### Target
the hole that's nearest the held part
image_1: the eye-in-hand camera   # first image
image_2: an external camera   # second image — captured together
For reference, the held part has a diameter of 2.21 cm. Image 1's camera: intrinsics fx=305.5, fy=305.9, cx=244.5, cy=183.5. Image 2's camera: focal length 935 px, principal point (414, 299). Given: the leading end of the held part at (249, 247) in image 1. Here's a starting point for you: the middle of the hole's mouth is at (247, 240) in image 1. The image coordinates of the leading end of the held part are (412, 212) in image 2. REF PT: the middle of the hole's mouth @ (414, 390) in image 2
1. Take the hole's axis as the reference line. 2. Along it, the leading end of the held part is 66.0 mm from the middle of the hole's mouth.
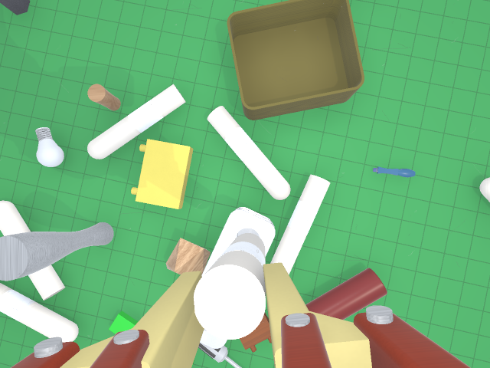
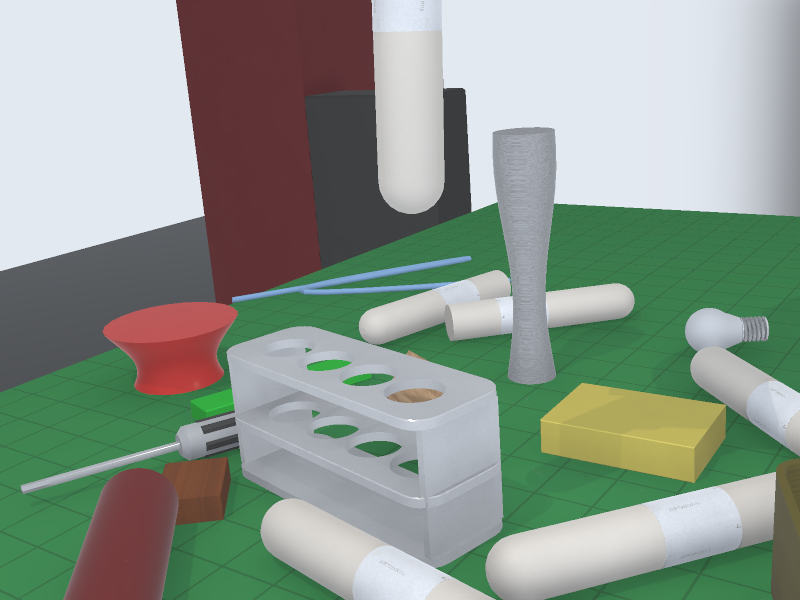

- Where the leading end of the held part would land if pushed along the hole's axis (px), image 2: (424, 395)
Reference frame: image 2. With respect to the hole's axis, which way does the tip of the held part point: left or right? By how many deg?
2 degrees left
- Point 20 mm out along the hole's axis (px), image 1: (246, 244)
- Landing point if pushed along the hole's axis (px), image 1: (251, 234)
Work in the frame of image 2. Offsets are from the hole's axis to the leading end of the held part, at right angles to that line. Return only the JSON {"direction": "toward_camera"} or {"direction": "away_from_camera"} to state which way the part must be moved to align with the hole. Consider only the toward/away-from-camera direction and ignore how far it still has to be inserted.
{"direction": "away_from_camera"}
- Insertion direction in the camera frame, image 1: [0.04, 0.03, 1.00]
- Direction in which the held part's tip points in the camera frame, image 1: [0.06, 0.07, 1.00]
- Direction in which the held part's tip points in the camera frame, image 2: [0.03, 0.96, 0.28]
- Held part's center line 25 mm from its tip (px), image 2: (410, 137)
